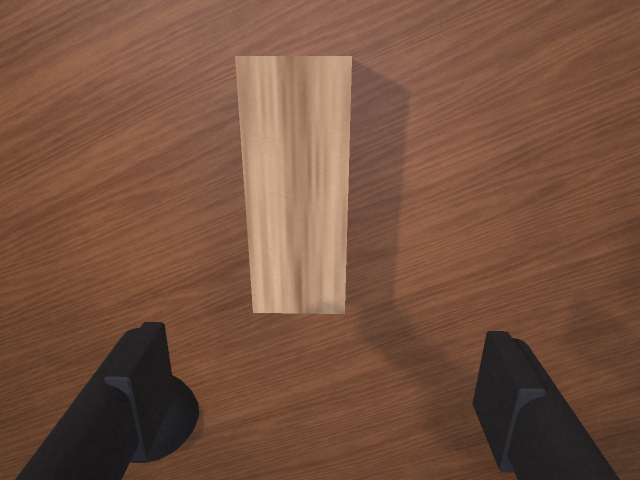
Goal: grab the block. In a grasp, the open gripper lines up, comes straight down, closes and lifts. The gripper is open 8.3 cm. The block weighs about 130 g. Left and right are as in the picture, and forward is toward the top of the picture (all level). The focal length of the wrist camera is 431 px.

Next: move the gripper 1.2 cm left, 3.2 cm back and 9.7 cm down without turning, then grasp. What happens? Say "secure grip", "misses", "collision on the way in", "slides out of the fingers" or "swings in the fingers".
secure grip
